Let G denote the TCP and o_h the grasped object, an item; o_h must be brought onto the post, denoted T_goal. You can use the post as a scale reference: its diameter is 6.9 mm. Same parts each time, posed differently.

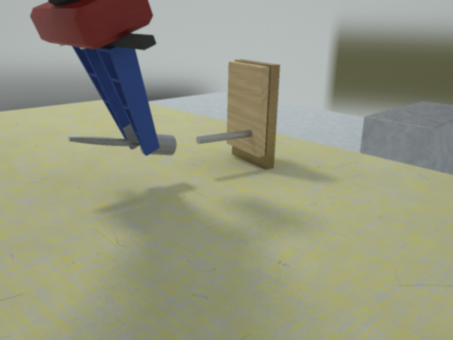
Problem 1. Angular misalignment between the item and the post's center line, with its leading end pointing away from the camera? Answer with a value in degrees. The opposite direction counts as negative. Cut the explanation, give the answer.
7.1
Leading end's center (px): [171, 145]
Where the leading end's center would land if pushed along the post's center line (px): [198, 141]

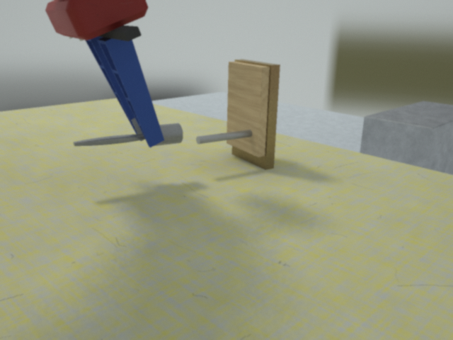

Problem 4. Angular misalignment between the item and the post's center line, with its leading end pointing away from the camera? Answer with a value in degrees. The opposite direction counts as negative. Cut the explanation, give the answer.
-2.3
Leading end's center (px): [179, 133]
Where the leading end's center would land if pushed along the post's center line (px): [198, 130]

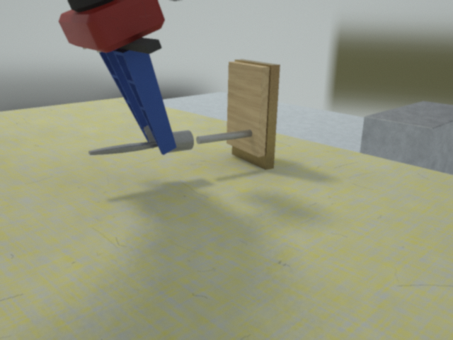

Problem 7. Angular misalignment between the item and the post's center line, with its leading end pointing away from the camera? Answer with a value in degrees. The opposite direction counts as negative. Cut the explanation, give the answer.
0.0
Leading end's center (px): [189, 139]
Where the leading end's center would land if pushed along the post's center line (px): [197, 138]
